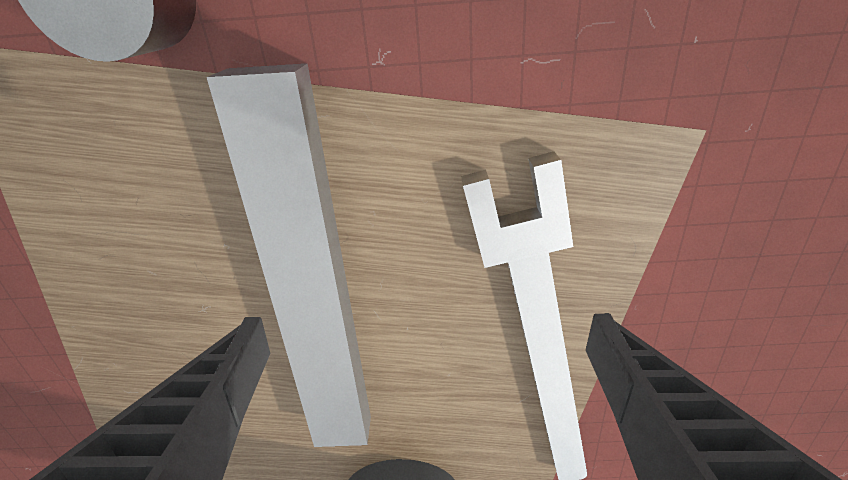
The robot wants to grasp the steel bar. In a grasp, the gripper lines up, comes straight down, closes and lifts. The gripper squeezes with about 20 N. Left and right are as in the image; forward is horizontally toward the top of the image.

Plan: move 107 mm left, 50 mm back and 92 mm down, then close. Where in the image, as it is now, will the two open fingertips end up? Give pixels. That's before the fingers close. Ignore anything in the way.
(138, 289) and (319, 287)

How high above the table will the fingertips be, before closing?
4 mm

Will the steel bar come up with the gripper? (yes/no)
no
